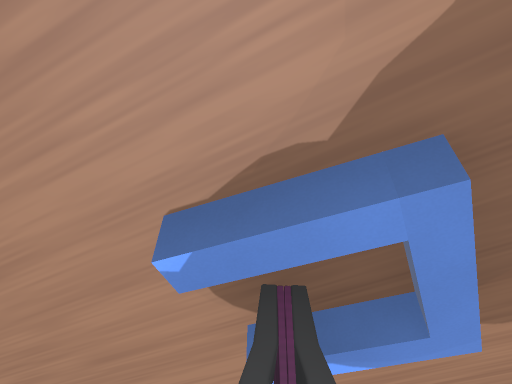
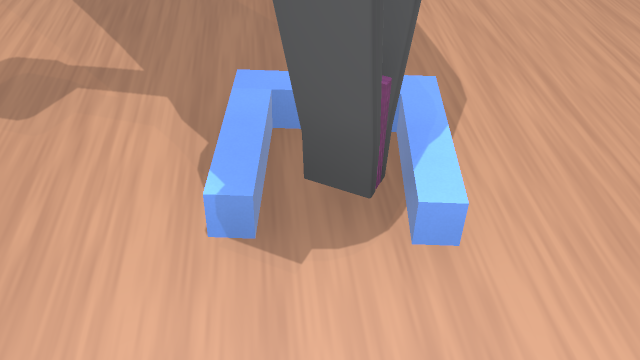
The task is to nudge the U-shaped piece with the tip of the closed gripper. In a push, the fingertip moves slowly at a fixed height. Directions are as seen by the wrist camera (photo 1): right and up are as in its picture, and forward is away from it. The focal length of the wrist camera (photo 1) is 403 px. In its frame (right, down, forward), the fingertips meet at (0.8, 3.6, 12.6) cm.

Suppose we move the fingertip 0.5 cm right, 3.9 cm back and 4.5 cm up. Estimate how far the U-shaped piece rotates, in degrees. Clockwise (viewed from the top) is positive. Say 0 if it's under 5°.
27

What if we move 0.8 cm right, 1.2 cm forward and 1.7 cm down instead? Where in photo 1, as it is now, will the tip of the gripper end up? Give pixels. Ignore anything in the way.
(303, 345)
